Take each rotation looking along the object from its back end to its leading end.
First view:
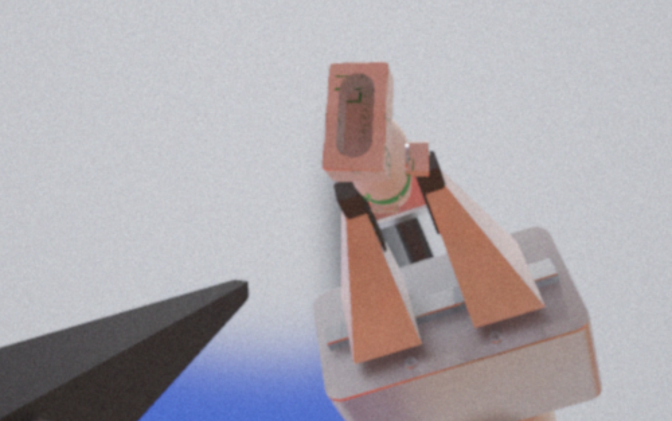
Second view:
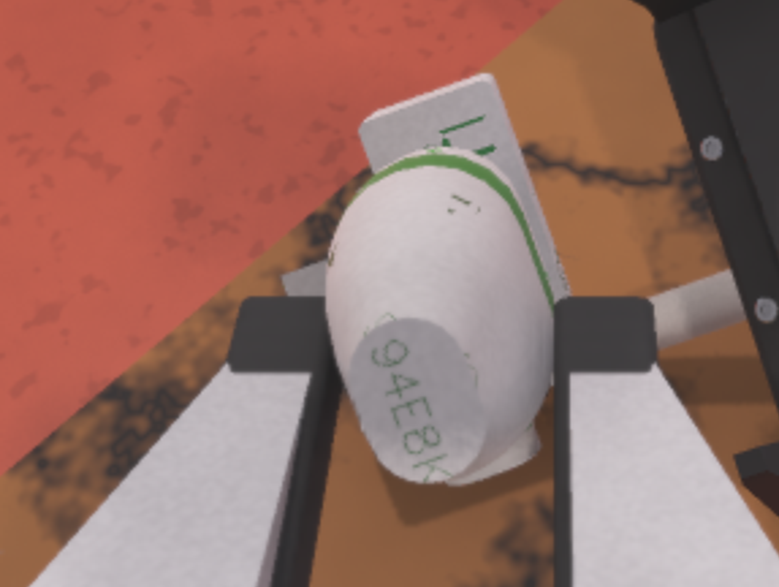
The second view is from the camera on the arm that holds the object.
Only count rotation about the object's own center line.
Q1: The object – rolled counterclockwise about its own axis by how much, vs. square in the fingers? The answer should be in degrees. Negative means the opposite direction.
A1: 20
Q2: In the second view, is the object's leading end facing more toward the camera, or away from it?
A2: away
